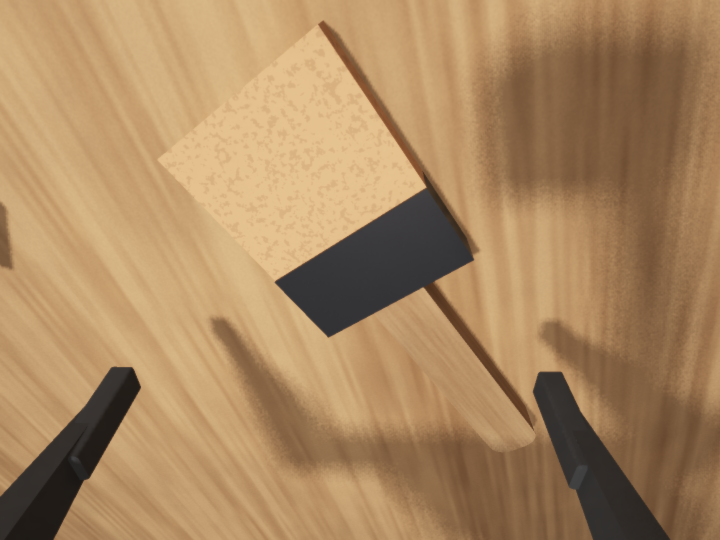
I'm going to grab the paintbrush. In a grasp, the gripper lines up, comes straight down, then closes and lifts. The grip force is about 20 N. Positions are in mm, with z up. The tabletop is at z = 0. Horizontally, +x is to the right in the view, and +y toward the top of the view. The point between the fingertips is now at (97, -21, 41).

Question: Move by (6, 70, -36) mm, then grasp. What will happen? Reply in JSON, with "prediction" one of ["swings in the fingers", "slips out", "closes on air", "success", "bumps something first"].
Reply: {"prediction": "slips out"}

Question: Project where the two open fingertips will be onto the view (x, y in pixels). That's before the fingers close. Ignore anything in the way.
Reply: (150, 57) and (579, 52)

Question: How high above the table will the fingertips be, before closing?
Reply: 5 mm
